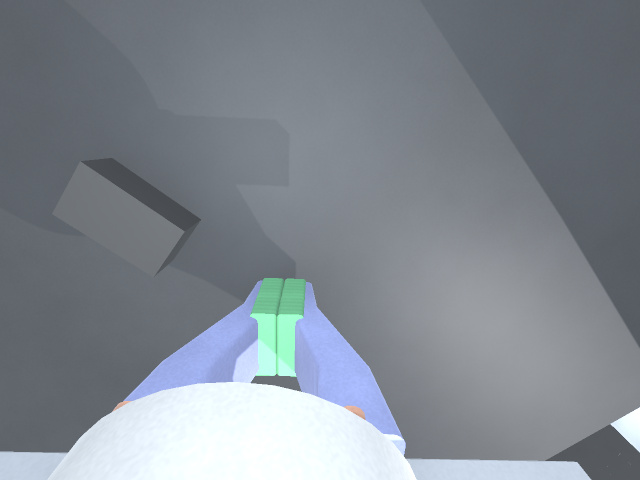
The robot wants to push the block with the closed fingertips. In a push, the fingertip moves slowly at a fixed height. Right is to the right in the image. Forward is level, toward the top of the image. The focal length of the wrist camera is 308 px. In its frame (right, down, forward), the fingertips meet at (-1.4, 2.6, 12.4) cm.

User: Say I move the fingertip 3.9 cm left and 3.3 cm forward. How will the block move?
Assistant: It slides, and turns counterclockwise by about 25° (seen from above).
